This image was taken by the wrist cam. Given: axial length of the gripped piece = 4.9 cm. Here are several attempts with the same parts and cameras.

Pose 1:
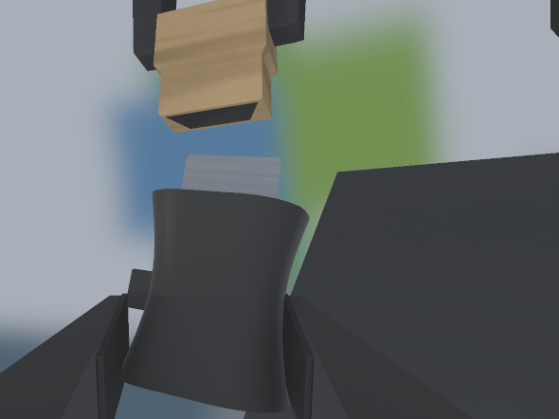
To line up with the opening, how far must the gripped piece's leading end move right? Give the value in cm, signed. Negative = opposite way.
-0.5
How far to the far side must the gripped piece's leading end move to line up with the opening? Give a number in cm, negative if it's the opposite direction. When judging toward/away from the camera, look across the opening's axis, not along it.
0.1
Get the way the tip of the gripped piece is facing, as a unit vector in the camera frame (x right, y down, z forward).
[0.16, -0.96, 0.24]

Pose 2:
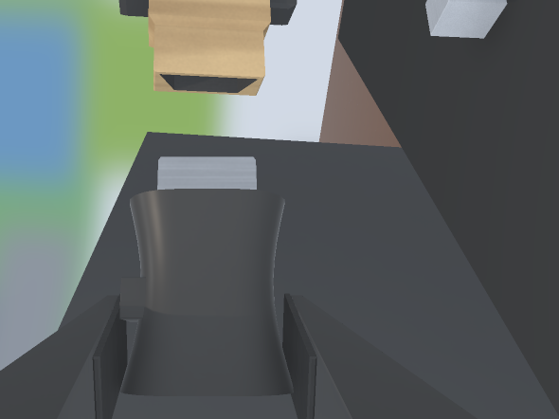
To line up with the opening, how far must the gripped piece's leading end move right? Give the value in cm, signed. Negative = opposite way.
0.0
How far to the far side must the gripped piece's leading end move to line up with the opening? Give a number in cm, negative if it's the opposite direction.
-0.5
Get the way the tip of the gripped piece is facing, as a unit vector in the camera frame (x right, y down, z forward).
[0.00, -0.95, 0.31]

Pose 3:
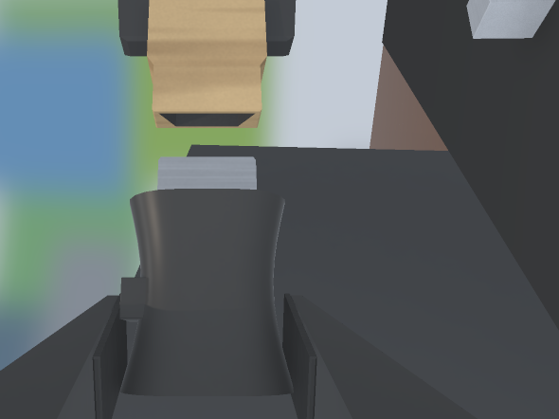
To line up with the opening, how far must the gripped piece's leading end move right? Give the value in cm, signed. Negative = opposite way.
0.0
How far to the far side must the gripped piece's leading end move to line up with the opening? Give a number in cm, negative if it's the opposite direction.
0.0
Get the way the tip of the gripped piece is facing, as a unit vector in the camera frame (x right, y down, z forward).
[0.00, -0.95, 0.31]

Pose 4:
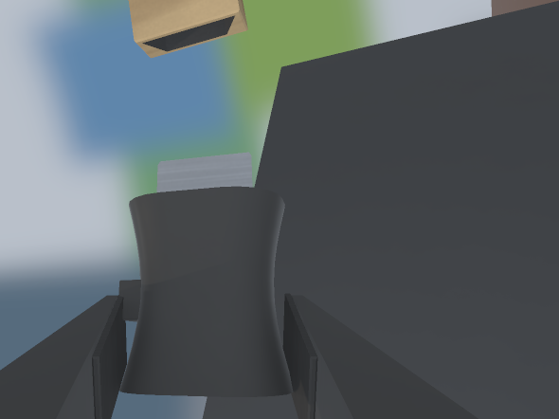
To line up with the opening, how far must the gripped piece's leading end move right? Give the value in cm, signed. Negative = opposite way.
0.1
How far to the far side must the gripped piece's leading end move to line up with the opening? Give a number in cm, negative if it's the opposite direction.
-0.5
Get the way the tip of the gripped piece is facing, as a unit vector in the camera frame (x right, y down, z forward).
[0.00, -0.95, 0.31]

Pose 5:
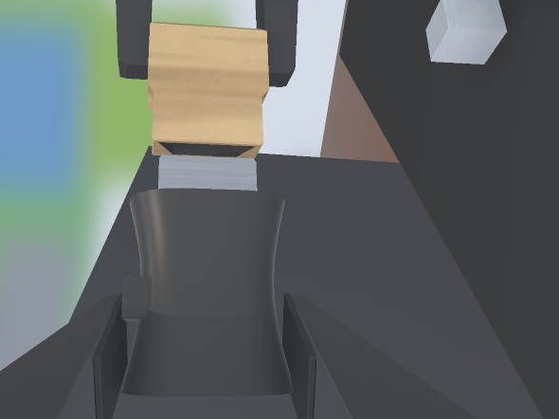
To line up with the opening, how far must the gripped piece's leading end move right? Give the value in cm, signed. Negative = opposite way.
0.0
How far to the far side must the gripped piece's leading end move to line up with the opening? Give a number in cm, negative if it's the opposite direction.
0.0
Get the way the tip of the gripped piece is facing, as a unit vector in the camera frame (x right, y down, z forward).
[0.00, -0.95, 0.31]

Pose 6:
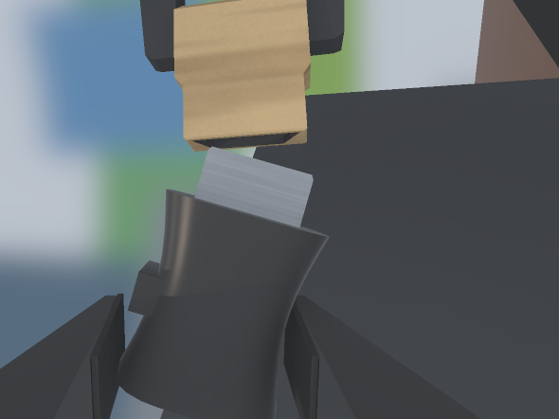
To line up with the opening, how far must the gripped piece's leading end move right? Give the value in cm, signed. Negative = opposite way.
-0.3
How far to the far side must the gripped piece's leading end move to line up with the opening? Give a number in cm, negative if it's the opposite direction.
0.1
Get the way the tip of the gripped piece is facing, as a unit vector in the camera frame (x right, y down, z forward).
[0.28, -0.96, -0.01]

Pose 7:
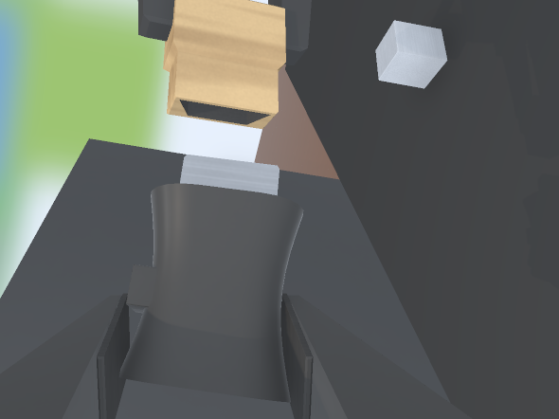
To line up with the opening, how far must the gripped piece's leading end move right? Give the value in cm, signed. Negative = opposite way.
-0.3
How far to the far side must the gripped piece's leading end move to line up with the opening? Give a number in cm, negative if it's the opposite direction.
-0.1
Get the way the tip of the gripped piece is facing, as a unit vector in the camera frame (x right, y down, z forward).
[0.13, -0.93, 0.35]

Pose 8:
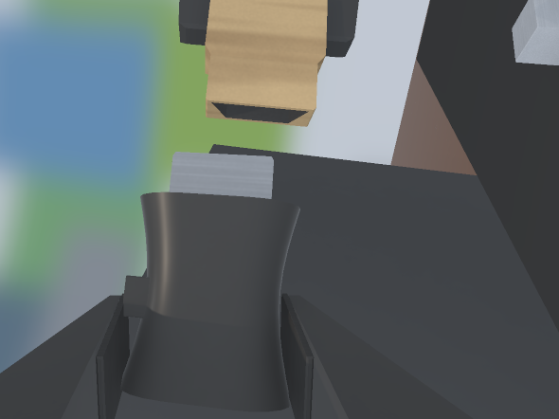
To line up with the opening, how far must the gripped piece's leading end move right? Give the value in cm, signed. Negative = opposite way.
0.7
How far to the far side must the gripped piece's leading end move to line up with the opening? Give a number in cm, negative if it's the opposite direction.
0.4
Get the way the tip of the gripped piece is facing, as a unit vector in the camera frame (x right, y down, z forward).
[0.09, -0.98, 0.19]
